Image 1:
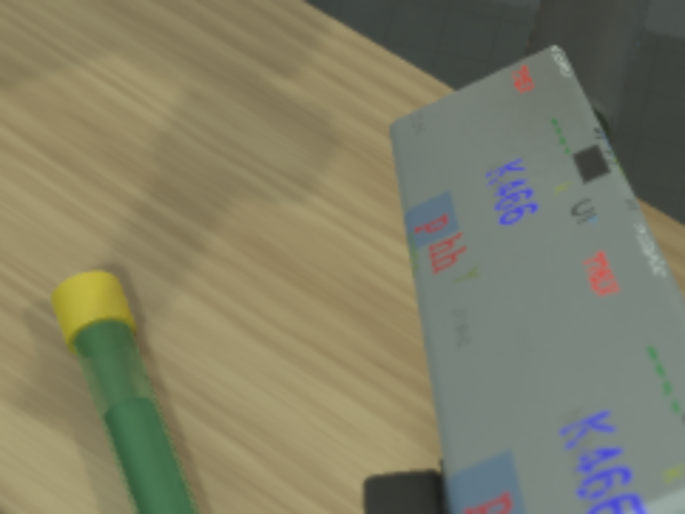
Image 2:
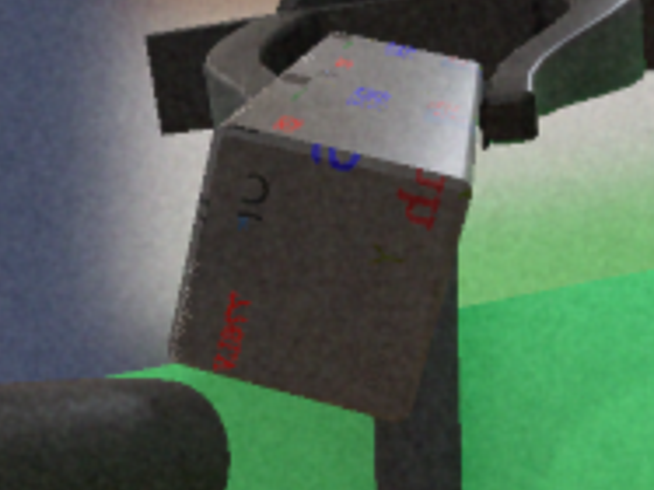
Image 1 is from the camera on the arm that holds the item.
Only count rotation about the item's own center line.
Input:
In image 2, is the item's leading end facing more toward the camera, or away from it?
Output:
toward
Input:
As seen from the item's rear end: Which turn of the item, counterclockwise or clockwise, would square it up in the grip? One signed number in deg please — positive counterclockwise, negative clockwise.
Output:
-21
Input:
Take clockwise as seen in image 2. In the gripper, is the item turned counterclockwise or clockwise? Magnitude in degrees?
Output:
21° clockwise
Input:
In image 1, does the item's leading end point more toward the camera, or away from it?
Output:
away
